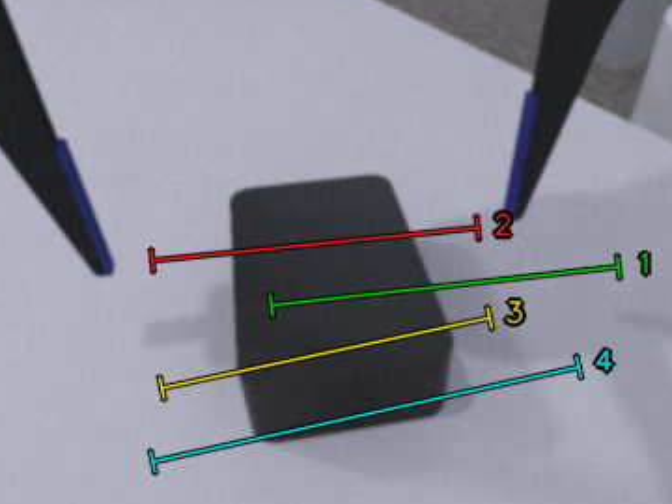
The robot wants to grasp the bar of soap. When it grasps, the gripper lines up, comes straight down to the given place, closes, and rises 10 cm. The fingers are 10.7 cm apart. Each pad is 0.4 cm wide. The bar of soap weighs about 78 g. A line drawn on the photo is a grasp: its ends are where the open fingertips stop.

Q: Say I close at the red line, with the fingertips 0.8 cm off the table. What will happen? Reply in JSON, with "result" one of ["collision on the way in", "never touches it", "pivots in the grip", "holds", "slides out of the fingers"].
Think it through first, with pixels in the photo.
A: Open fingertips: (152, 260) and (477, 227)
Way in: clear.
The fingers overlap it by 1.6 cm from their tips.
Width at the pads: 5.1 cm
Once gripped, the pads press on it head-on.
Weight: about 78 g
Center of mass: (329, 290), 2.6 cm horizontally from the middle of where it's gripped
The pads can hold that.
Answer: {"result": "holds"}
